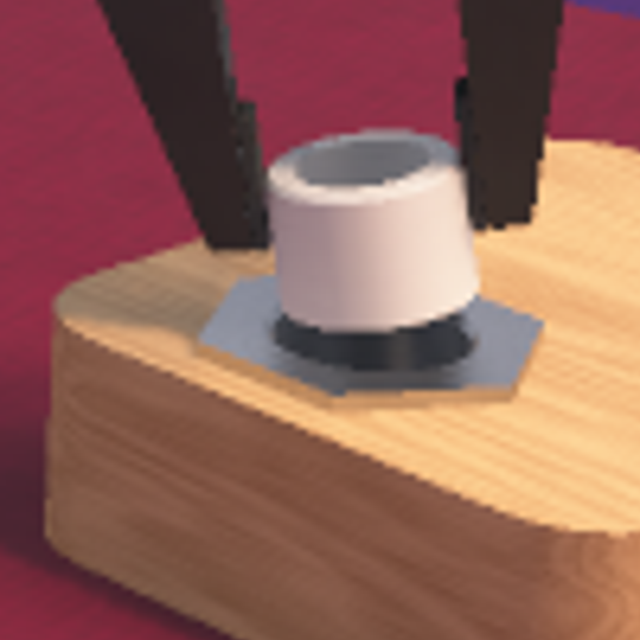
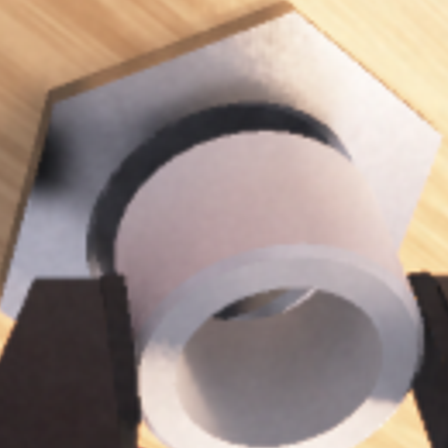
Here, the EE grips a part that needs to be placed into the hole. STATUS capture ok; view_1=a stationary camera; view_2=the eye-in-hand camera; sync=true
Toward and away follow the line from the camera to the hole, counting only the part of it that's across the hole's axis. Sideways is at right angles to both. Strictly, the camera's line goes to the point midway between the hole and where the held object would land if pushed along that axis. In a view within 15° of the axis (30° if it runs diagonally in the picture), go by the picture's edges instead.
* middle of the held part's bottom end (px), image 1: (379, 293)
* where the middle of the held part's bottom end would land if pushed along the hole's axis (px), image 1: (377, 328)
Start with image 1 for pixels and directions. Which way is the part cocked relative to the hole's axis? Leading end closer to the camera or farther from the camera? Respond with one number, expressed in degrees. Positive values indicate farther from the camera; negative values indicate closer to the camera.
0
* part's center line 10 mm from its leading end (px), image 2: (269, 328)
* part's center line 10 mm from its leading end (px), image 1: (367, 205)
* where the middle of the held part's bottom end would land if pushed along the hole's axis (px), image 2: (233, 217)
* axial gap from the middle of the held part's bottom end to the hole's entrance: 4 mm
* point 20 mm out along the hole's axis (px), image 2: (313, 390)
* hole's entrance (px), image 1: (371, 330)
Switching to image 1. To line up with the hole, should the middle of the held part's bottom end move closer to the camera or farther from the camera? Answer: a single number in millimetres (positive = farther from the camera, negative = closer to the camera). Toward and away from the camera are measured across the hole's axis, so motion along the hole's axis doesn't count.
-1
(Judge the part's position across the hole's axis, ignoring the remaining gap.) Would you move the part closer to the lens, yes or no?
Yes
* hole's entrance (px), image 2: (225, 225)
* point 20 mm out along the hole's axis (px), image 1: (382, 154)
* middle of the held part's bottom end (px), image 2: (249, 246)
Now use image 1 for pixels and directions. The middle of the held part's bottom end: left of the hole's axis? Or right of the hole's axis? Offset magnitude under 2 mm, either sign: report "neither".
neither
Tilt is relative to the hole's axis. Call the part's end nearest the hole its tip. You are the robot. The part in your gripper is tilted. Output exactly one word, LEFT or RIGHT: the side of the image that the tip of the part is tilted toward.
RIGHT
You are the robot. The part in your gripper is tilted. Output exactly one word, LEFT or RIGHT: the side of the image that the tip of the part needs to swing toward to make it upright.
LEFT
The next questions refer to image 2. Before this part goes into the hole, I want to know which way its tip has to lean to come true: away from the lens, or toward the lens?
Toward the lens
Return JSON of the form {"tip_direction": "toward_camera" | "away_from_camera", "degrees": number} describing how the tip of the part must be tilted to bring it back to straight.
{"tip_direction": "toward_camera", "degrees": 5}
